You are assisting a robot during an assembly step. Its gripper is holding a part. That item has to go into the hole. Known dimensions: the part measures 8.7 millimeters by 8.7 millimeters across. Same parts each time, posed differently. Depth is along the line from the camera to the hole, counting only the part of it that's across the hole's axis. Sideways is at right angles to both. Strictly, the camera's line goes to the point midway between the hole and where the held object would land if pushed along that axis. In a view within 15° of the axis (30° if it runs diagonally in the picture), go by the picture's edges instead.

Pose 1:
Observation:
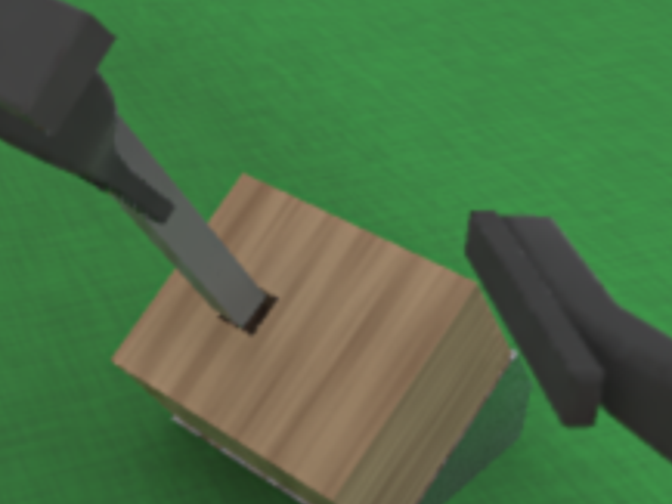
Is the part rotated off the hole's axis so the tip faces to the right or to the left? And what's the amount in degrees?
0°
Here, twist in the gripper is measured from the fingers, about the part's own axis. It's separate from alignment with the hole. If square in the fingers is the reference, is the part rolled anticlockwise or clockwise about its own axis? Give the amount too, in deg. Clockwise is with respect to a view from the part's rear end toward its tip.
Clockwise, 1°
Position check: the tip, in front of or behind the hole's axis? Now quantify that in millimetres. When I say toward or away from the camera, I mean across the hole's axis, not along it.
Behind, 2.2 mm
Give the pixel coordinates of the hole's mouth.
(247, 307)
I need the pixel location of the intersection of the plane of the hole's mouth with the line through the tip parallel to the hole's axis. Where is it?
(239, 303)
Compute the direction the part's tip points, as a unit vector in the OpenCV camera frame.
[0.44, 0.45, 0.78]

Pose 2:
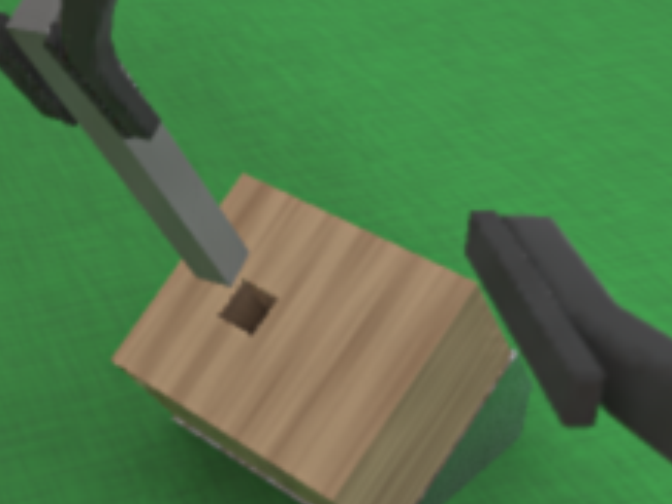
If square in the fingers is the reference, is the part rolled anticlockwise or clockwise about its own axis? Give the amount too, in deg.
0°
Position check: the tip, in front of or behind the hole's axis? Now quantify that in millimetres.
Behind, 0.5 mm
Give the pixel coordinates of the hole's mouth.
(247, 307)
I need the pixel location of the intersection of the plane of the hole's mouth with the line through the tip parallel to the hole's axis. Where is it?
(252, 300)
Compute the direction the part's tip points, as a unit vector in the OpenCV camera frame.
[0.43, 0.52, 0.74]

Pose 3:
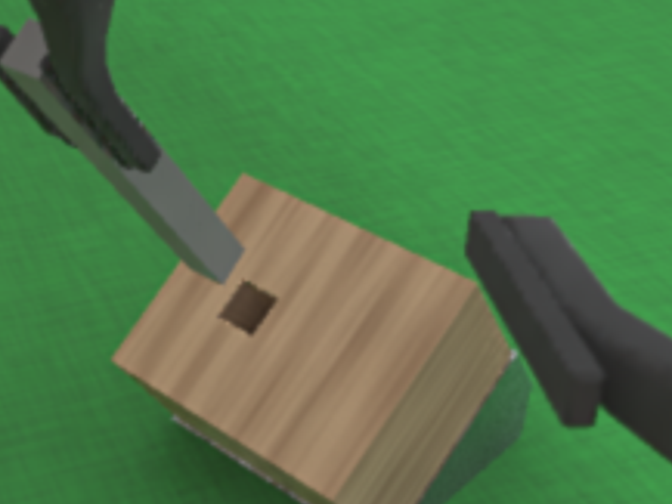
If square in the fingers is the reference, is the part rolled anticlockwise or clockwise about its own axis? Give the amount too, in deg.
0°
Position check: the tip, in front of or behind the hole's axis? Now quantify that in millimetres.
Behind, 0.6 mm
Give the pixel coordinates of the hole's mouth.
(247, 307)
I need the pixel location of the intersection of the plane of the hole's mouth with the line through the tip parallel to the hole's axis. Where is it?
(251, 300)
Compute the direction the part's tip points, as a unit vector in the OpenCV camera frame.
[0.42, 0.42, 0.81]

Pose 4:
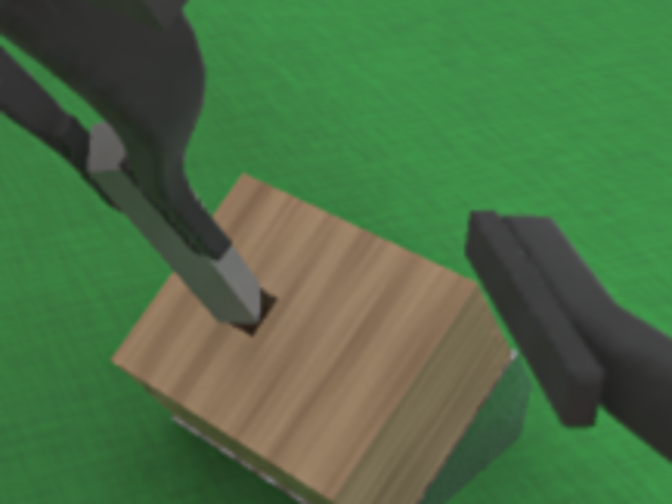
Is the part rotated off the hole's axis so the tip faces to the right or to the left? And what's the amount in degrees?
Left, 1°
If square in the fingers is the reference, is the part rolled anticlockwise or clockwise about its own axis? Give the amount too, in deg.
Anticlockwise, 31°
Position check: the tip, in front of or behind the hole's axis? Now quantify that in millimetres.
Behind, 1.2 mm
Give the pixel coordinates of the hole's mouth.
(247, 307)
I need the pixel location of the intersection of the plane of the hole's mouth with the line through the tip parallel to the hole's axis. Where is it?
(241, 306)
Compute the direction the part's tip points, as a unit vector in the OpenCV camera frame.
[0.34, 0.36, 0.87]

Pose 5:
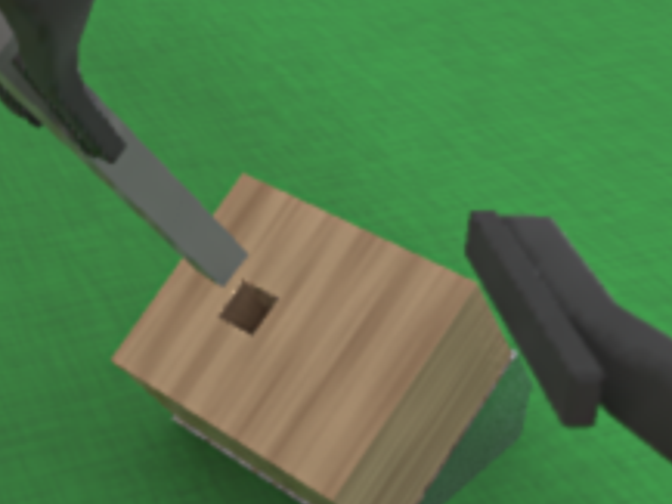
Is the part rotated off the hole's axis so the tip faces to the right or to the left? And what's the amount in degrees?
Right, 3°
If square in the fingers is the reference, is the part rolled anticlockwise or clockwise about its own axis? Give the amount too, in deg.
Clockwise, 4°
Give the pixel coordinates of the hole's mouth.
(247, 307)
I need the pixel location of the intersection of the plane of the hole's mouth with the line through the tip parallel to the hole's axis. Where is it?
(254, 301)
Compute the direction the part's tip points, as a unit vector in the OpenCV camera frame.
[0.52, 0.46, 0.72]

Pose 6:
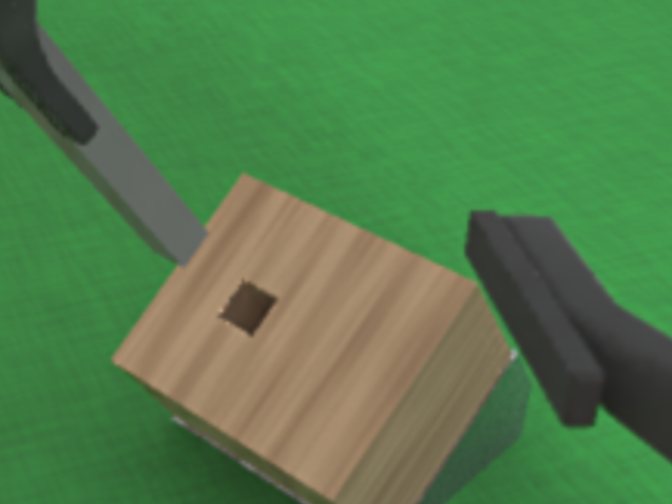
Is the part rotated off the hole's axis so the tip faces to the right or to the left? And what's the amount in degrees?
0°
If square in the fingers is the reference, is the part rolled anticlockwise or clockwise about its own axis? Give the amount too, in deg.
Anticlockwise, 6°
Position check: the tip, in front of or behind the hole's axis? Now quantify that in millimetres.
Behind, 4.5 mm
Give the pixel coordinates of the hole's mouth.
(247, 307)
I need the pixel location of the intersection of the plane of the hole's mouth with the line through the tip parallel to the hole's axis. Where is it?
(229, 299)
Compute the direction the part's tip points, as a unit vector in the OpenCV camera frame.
[0.43, 0.45, 0.78]

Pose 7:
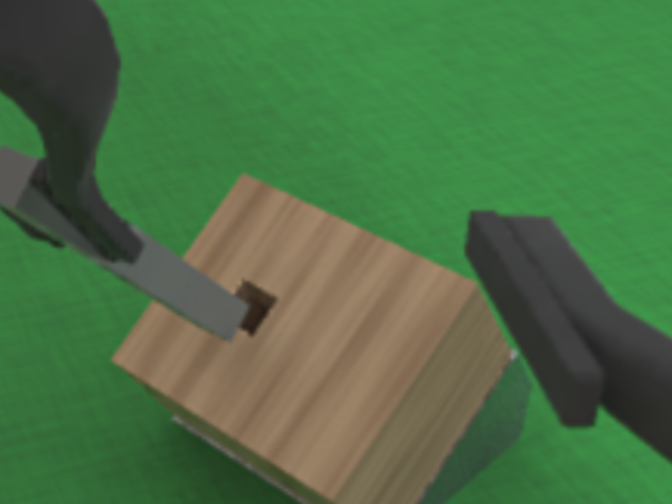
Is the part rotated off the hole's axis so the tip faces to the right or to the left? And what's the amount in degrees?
Right, 8°
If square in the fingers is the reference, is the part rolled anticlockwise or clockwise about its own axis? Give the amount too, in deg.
Clockwise, 8°
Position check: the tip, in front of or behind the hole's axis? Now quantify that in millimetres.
In front, 1.1 mm
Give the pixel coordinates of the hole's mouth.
(247, 307)
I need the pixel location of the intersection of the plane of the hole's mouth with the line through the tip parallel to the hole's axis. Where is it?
(232, 326)
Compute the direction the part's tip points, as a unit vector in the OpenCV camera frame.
[0.51, 0.33, 0.80]

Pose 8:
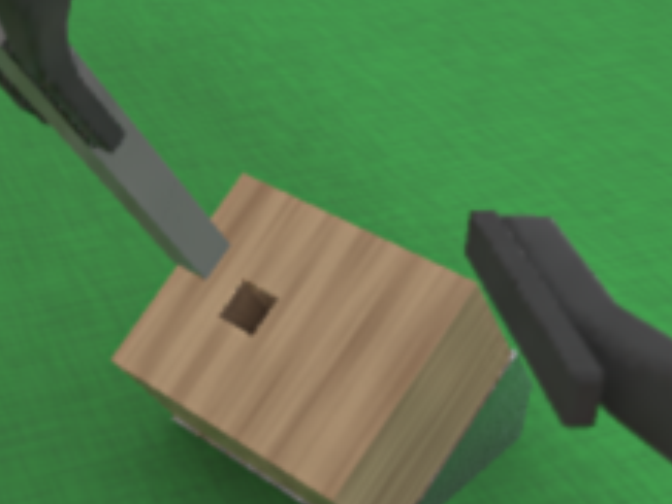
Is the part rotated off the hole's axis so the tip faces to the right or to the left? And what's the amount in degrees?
0°
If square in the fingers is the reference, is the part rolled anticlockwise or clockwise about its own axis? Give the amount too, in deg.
0°
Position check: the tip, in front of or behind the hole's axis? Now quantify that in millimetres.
0.0 mm
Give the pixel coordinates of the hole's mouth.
(247, 307)
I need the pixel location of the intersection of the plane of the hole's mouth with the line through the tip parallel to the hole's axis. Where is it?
(247, 307)
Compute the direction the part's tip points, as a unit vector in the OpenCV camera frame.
[0.44, 0.45, 0.78]
